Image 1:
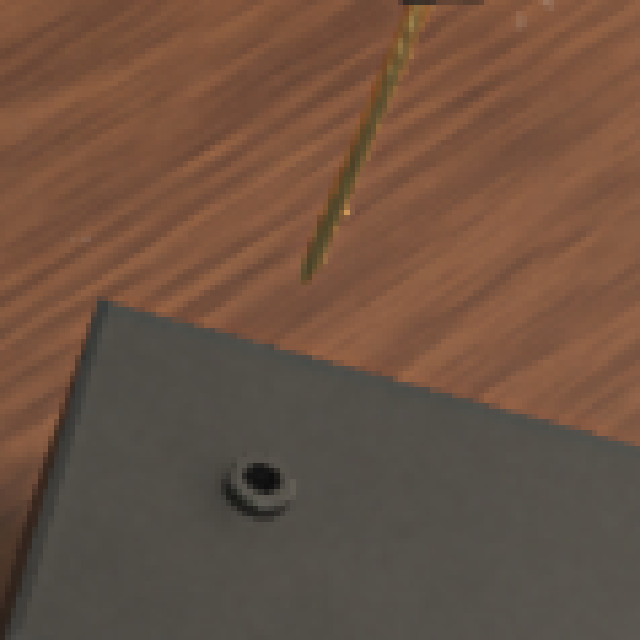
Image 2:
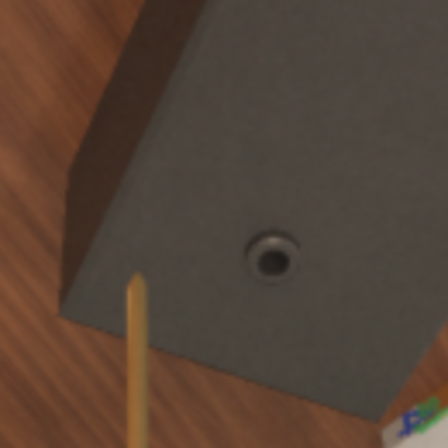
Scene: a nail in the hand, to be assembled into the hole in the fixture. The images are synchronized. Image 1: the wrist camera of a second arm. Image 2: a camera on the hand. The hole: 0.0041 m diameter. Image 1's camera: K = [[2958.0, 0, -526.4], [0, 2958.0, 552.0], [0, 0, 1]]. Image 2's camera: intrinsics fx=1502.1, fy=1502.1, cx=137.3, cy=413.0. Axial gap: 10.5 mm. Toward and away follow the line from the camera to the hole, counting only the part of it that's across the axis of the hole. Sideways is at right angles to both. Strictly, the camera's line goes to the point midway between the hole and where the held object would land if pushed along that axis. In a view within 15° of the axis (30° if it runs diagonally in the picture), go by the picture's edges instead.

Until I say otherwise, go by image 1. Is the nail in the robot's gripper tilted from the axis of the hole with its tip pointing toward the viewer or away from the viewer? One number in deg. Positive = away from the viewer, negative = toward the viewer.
0

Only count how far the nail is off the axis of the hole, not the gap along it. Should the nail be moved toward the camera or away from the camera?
toward the camera
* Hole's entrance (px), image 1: (262, 478)
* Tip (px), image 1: (302, 284)
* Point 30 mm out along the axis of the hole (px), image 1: (345, 289)
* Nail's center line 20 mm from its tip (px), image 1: (358, 151)
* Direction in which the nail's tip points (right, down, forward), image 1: [-0.05, 0.58, 0.81]
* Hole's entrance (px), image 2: (273, 263)
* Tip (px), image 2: (137, 272)
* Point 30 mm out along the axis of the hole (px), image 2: (292, 412)
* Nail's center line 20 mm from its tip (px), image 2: (137, 375)
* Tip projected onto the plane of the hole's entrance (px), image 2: (137, 225)
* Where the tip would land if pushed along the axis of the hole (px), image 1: (276, 348)
